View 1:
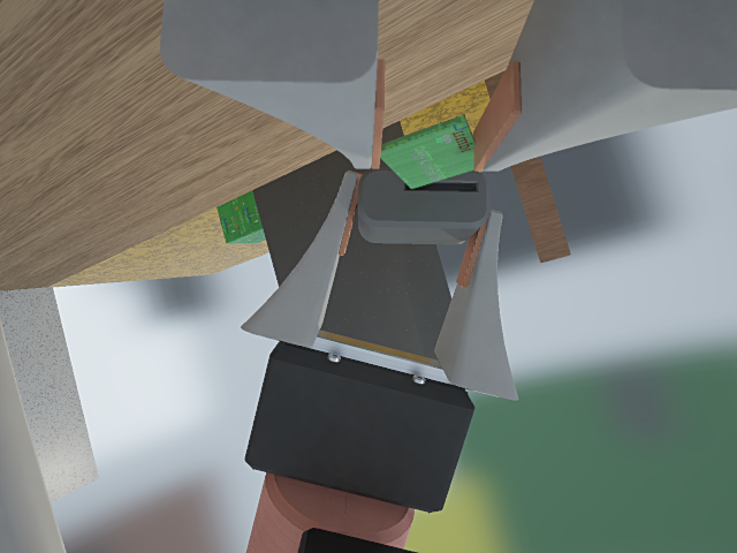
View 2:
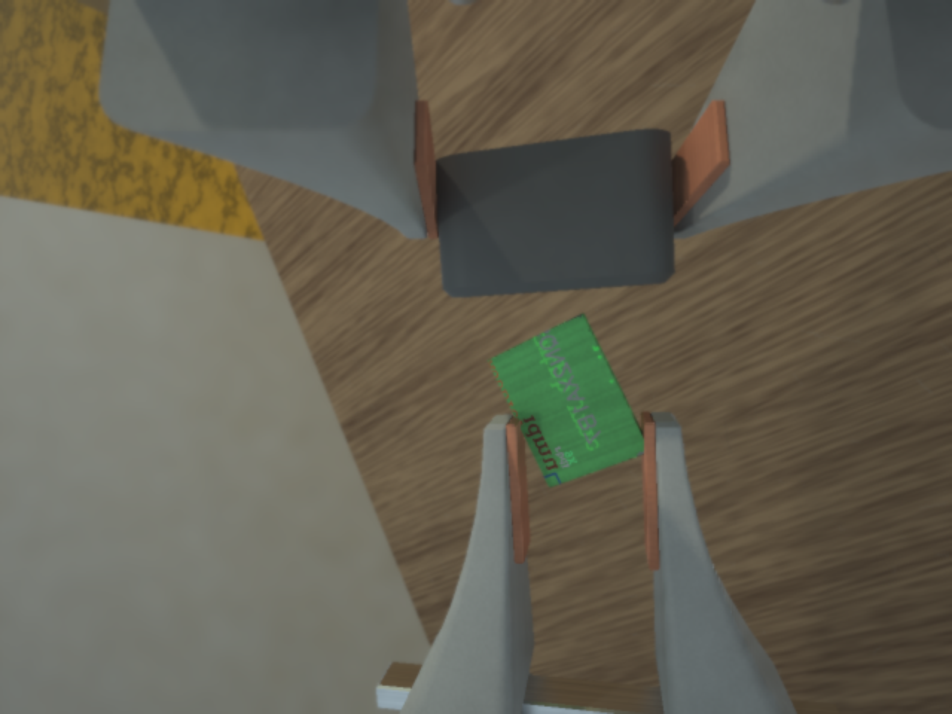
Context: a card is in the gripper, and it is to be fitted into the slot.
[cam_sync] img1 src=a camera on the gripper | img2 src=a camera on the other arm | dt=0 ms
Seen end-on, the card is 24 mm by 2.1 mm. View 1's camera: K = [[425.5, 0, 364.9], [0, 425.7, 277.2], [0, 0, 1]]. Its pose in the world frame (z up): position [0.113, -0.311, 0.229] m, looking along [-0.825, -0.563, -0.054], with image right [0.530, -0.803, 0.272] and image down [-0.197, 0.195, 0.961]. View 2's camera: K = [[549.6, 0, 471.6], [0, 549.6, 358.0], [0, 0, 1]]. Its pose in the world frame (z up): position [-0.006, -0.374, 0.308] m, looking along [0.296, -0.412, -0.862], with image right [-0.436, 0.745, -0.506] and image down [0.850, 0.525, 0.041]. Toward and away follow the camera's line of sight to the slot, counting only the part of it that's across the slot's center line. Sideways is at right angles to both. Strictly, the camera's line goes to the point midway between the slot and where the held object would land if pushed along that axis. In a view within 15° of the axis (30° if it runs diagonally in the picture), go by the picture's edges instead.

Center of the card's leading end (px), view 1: x=446, y=175
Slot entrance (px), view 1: x=440, y=185
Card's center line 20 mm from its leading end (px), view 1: x=430, y=152
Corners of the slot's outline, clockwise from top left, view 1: x=404, y=181, x=476, y=182, x=476, y=190, x=404, y=189
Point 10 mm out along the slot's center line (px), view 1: x=446, y=175
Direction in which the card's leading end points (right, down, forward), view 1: [0.39, 0.11, 0.91]
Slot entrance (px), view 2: x=531, y=292
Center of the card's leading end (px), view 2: x=533, y=337
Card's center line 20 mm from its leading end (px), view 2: x=574, y=419
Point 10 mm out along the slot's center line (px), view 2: x=533, y=338
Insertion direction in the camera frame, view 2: [-0.07, -0.99, -0.10]
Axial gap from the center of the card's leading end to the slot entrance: 9.7 mm
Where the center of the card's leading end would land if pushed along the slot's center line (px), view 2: x=531, y=292
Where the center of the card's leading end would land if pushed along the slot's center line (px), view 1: x=440, y=186

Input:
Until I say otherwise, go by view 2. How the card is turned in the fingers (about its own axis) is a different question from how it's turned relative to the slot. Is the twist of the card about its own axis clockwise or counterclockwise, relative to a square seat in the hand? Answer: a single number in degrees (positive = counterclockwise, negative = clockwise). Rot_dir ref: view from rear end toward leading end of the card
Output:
11

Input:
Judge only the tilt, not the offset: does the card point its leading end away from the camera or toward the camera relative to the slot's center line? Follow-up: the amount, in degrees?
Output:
5° away

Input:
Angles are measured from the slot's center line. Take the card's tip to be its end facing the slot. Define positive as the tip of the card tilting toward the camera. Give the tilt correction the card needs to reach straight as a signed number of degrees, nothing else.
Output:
5

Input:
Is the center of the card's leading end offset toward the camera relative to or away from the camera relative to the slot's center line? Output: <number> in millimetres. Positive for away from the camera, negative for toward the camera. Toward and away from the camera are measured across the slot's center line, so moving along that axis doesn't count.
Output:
0.0

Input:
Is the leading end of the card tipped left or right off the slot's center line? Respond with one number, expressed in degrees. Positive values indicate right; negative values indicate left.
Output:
-23

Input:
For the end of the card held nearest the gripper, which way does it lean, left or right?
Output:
right

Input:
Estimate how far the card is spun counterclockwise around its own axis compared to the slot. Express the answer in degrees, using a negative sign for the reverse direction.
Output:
11

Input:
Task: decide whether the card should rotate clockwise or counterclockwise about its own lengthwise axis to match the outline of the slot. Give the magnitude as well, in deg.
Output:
11° clockwise
